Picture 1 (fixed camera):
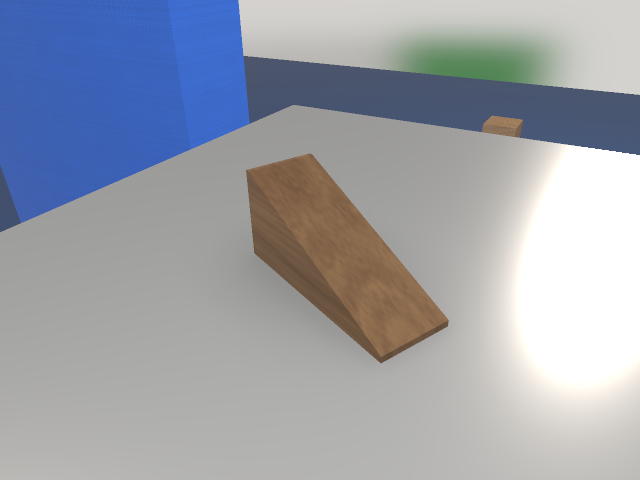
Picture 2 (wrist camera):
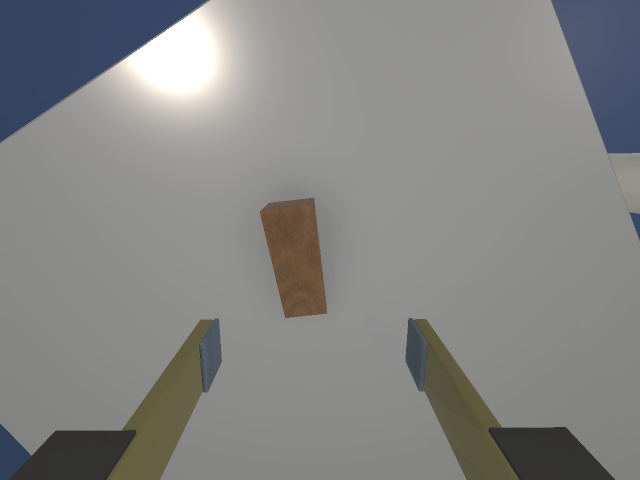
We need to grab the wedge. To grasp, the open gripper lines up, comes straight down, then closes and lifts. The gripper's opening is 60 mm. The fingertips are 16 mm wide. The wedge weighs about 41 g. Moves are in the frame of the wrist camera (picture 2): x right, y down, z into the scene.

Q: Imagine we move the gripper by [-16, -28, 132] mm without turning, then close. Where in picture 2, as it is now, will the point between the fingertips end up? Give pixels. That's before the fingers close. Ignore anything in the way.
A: [294, 245]

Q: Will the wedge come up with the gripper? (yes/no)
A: yes
